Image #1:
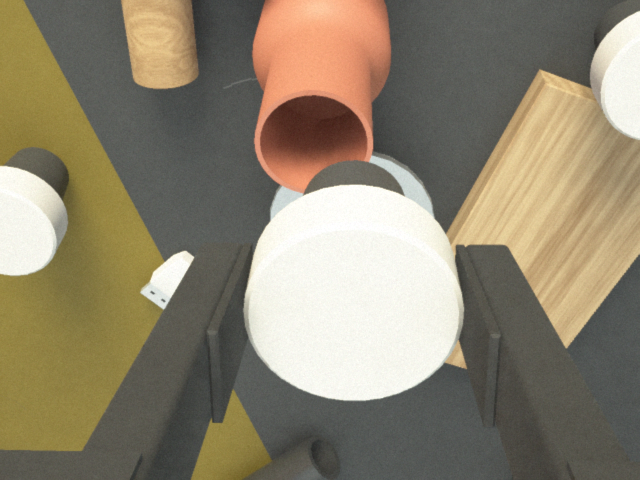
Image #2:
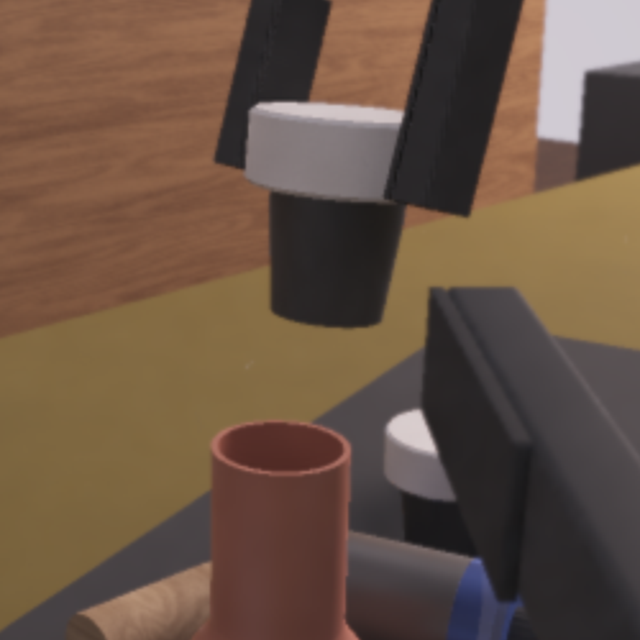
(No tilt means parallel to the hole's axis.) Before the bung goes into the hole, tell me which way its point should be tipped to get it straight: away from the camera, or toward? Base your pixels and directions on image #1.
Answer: Toward
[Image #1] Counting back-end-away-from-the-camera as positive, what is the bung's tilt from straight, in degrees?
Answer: -6 degrees
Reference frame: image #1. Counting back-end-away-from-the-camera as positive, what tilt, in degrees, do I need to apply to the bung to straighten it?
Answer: 6 degrees
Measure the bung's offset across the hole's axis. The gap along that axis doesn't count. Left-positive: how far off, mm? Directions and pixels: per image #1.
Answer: -10.7 mm
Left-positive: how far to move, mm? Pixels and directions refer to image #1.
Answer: 10.7 mm
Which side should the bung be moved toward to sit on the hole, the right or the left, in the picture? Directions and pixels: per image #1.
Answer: left
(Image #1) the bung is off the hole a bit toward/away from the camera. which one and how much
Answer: toward, 2.9 mm
